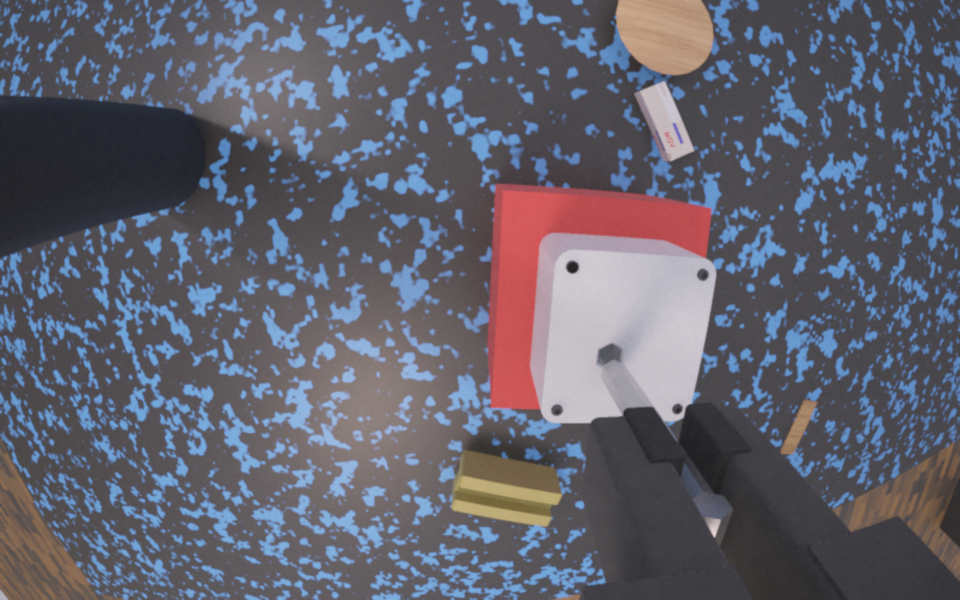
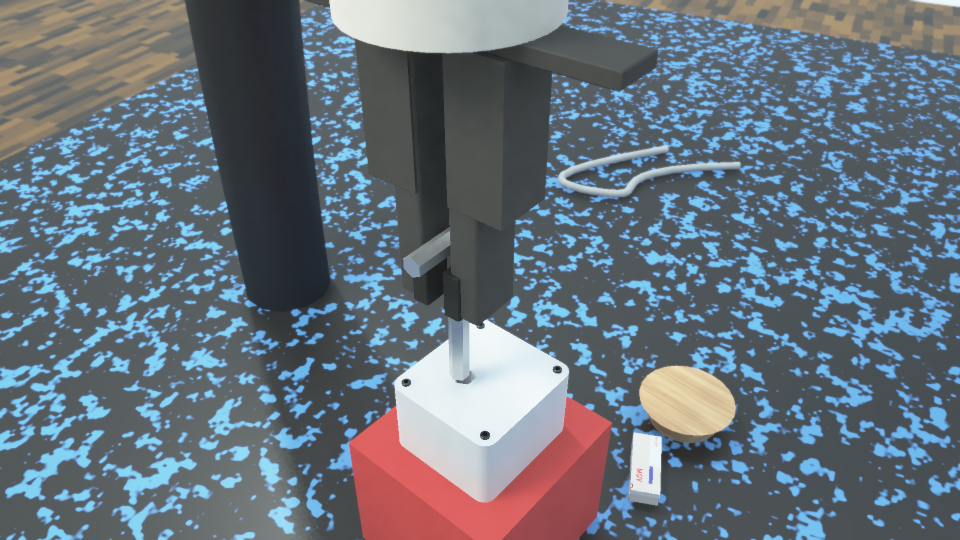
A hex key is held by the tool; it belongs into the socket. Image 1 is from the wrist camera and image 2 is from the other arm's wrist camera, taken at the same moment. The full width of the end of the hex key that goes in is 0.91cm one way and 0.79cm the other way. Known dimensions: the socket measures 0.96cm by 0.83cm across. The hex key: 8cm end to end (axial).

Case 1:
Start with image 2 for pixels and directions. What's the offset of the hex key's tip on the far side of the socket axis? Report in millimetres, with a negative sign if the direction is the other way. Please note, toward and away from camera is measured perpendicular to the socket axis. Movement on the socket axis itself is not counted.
-2.9
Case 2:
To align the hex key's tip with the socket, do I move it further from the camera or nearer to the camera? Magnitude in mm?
2.9 mm further
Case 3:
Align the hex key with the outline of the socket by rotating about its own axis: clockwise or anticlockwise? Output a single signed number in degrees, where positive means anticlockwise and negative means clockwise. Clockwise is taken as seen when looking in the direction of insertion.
-2
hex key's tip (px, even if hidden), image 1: [612, 371]
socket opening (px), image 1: [610, 356]
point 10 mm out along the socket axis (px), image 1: [618, 368]
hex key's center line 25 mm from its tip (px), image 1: [635, 406]
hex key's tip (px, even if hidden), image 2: [459, 374]
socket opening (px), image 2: [464, 375]
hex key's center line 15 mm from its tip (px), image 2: [459, 349]
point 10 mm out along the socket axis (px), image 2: [464, 359]
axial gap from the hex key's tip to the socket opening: 3.7 mm
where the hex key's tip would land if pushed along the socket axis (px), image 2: [459, 380]
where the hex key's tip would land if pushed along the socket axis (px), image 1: [609, 366]
